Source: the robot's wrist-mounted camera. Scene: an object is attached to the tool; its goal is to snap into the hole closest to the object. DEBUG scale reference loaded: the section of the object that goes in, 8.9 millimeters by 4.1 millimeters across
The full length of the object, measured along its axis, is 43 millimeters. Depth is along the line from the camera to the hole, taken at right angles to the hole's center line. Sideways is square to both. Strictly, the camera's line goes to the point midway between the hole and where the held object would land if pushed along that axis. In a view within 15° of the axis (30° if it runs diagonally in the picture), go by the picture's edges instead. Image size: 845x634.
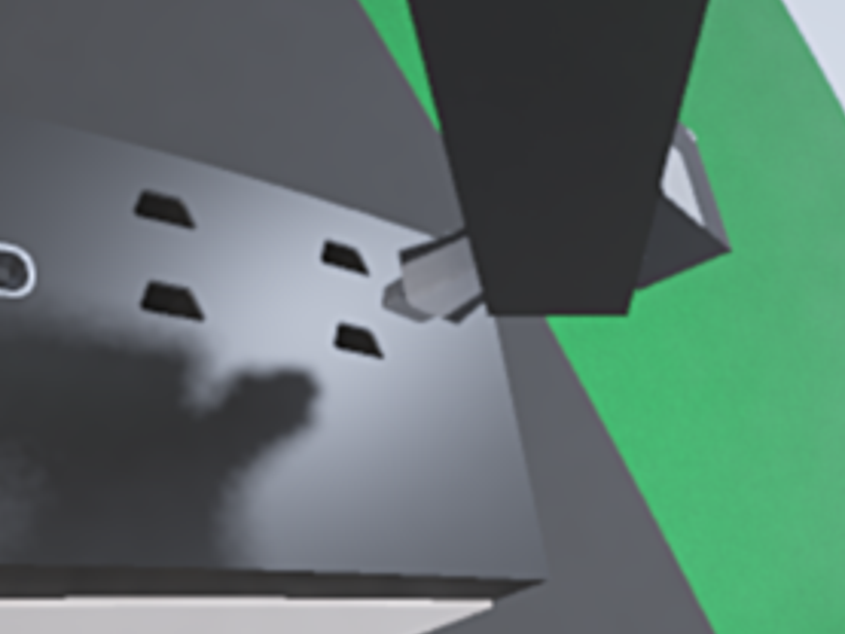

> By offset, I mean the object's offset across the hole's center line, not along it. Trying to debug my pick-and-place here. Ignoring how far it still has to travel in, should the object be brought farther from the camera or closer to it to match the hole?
Farther

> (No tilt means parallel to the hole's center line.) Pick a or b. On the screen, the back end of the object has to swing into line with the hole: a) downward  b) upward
b

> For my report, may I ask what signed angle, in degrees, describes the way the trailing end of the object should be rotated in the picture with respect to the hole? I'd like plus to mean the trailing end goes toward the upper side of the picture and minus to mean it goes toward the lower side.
+4°

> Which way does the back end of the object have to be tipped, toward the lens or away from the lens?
Toward the lens
